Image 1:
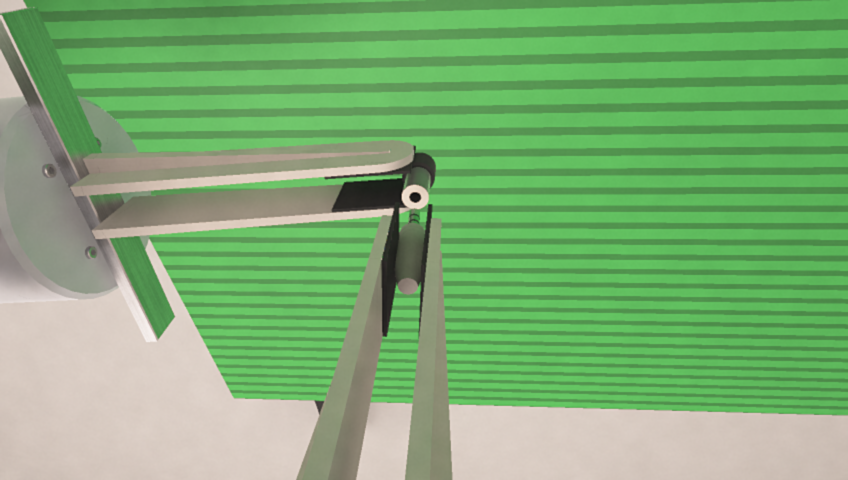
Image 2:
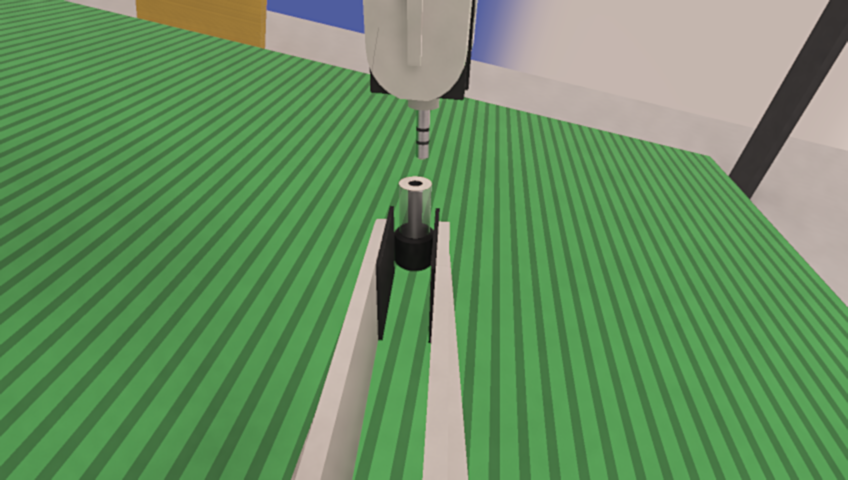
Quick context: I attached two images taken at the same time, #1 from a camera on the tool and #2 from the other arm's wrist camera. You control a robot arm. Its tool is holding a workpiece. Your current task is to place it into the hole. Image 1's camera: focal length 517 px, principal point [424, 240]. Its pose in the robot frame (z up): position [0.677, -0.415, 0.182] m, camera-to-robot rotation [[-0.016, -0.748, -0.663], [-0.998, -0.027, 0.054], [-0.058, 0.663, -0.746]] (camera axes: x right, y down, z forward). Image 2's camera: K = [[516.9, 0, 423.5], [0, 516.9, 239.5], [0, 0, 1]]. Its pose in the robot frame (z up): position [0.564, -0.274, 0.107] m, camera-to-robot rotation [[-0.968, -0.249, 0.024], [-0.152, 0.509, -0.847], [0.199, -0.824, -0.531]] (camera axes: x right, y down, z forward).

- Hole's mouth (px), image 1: [415, 197]
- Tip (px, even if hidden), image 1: [414, 212]
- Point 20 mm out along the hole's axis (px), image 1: [410, 227]
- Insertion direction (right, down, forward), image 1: [0.06, -0.52, 0.85]
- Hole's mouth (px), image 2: [415, 183]
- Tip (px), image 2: [422, 158]
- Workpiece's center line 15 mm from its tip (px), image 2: [423, 102]
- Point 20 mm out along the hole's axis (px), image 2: [416, 112]
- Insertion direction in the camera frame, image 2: [-0.02, 0.86, 0.52]
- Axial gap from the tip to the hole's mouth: 7.5 mm
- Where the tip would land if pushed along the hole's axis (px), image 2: [421, 183]
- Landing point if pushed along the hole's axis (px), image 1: [416, 201]
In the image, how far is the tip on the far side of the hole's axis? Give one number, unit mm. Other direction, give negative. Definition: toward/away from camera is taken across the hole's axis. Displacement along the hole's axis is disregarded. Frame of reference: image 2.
0.1
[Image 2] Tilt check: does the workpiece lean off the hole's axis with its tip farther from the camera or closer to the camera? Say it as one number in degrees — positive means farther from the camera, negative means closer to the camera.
-2
